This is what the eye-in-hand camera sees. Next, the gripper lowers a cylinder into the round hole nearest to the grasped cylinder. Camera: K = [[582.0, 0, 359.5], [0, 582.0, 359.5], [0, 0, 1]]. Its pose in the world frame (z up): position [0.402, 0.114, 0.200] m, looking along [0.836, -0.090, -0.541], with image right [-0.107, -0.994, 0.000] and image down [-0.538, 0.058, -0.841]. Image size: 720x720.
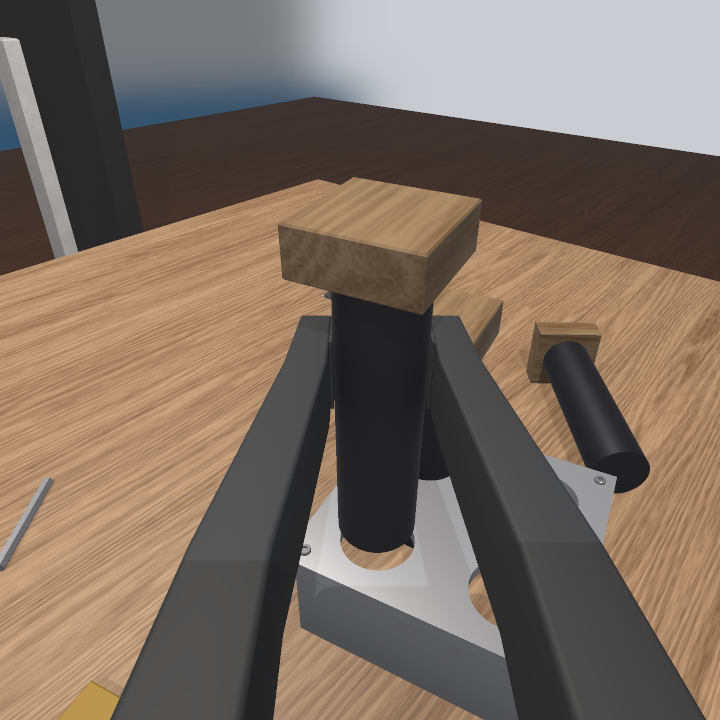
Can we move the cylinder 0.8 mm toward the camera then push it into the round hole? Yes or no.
No. That move goes the wrong way. Tilt the cylinder's back end 3° away from the camera, pivoting on its leading end. Shift the cylinder 0.8 mm away from the camera. Then guide it straight in.

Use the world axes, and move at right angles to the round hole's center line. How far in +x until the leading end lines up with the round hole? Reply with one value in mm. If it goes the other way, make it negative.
0.7

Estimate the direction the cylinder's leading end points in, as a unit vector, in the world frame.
[0.05, 0.00, -1.00]

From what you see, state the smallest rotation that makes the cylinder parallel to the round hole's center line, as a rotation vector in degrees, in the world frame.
[0, 3, 0]
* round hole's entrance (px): [377, 539]
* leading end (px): [376, 520]
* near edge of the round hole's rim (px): [376, 570]
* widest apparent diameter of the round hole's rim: 75 px
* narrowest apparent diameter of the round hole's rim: 59 px
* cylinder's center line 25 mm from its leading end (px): [377, 467]
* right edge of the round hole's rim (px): [414, 540]
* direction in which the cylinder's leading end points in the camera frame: [0.00, 0.81, 0.58]
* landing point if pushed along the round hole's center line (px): [376, 540]
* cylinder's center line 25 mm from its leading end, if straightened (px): [377, 464]
